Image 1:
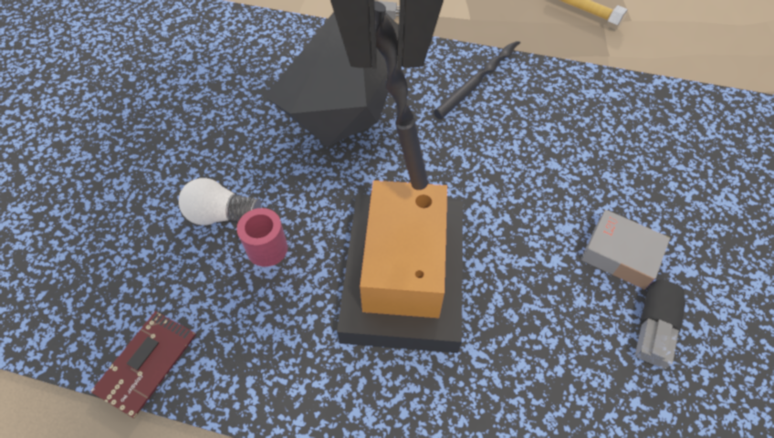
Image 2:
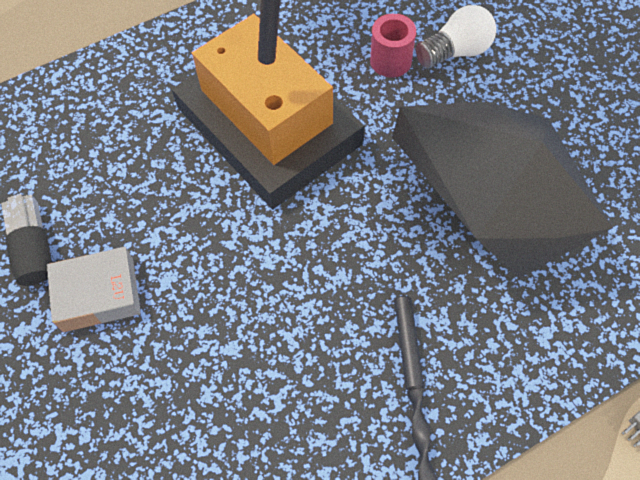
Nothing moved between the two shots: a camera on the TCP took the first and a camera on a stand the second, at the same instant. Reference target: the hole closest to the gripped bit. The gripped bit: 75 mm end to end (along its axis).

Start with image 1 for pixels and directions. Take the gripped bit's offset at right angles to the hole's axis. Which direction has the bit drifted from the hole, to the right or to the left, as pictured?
It has drifted to the left.
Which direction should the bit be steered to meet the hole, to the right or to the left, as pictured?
It should be steered to the right.
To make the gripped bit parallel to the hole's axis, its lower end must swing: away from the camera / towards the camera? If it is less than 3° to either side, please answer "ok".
ok
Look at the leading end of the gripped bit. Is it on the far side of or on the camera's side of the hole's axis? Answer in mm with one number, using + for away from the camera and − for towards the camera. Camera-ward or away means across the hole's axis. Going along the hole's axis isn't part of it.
-4.7
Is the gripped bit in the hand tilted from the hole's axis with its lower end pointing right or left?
Right
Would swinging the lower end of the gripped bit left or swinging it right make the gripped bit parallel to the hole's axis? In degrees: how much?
Left, 11°
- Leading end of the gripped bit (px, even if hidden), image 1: (419, 184)
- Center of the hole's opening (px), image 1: (423, 201)
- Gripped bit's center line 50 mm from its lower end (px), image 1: (395, 81)
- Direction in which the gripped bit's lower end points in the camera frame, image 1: [0.19, 0.53, 0.82]
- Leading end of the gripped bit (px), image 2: (266, 60)
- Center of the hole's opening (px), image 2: (273, 102)
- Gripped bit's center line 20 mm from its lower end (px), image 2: (269, 12)
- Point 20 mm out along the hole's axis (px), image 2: (269, 65)
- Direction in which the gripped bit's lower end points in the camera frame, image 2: [-0.12, 0.56, 0.82]
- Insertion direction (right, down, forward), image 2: [0.02, 0.45, 0.90]
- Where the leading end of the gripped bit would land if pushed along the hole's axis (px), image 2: (270, 91)
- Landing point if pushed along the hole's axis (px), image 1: (417, 210)
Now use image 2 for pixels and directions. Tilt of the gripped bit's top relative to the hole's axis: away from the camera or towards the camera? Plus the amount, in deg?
Away, 7°
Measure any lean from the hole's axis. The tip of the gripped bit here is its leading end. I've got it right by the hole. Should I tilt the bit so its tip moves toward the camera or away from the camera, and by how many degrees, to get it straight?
Tip away from the camera, 7°
